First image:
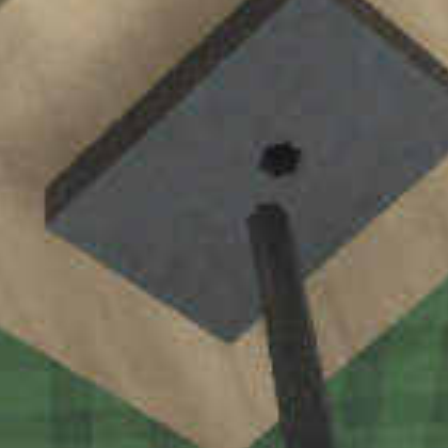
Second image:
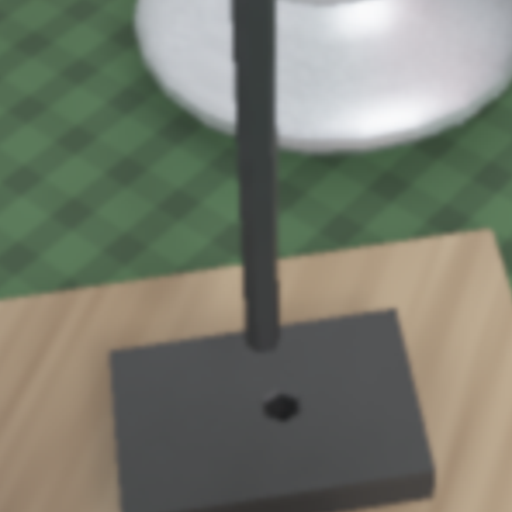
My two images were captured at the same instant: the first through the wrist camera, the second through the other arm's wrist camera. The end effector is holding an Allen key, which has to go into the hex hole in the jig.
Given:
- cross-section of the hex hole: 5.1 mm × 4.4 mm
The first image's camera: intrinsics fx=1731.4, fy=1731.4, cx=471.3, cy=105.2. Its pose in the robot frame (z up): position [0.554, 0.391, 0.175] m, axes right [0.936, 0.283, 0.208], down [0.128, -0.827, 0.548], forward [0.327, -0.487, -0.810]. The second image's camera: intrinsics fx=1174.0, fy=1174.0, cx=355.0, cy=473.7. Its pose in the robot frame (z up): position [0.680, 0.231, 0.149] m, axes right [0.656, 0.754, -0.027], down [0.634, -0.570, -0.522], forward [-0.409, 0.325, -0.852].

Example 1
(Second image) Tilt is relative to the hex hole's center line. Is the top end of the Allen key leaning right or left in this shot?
Right.
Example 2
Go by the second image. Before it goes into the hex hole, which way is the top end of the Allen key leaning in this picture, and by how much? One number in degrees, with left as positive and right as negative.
-5°
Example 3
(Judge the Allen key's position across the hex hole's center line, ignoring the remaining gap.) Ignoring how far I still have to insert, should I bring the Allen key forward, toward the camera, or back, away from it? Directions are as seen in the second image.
I should bring it forward.
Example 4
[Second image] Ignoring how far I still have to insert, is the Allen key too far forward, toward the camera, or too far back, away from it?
It's too far back.
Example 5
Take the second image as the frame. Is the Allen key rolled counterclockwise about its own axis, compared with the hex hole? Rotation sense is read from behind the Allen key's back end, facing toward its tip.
no
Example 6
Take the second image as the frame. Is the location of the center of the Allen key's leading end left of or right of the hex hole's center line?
left
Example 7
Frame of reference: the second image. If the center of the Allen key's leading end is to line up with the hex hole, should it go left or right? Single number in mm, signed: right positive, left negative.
1
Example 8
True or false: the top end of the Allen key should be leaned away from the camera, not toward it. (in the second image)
False
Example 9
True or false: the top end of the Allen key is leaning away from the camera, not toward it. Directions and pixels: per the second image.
True
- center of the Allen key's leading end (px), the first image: (268, 218)
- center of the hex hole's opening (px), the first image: (280, 162)
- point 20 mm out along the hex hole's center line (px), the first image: (303, 271)
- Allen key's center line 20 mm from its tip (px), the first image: (287, 315)
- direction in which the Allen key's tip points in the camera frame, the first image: [-0.19, -0.42, 0.89]
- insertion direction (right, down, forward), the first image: [-0.21, -0.55, 0.81]
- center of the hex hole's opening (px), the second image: (281, 405)
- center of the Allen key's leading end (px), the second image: (262, 342)
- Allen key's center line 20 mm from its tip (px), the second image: (259, 224)
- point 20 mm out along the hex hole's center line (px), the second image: (269, 315)
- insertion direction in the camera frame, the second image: [0.03, 0.52, 0.85]
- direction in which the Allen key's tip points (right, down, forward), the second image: [-0.04, 0.63, 0.78]
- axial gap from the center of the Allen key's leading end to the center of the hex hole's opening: 12 mm
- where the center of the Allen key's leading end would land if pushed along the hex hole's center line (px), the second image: (270, 392)
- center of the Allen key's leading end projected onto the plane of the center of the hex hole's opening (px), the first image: (257, 158)
